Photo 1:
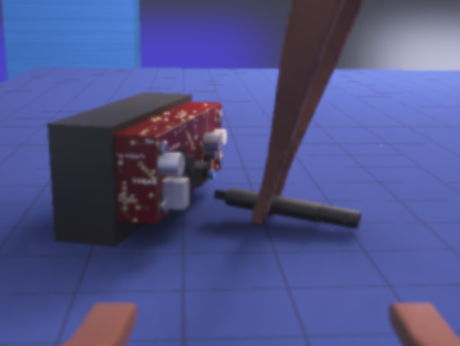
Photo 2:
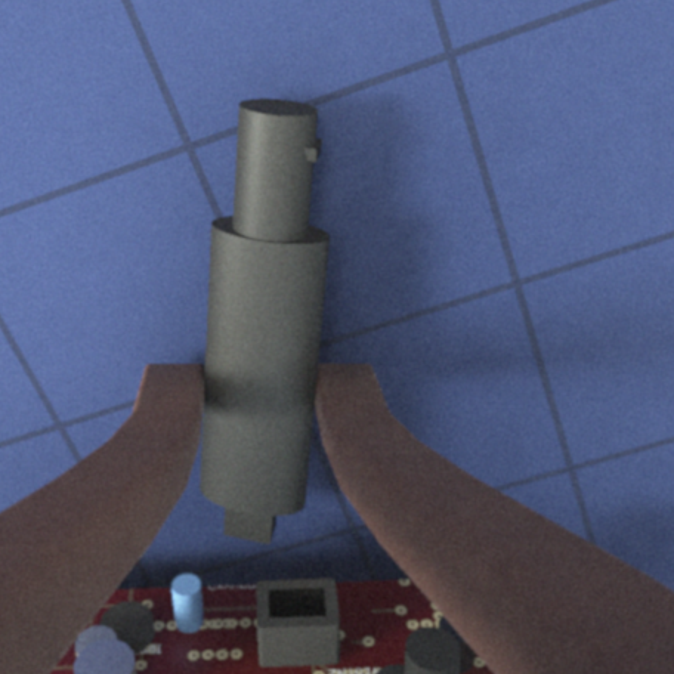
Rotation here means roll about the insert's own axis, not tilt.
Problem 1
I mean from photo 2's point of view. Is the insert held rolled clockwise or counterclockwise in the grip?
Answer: clockwise
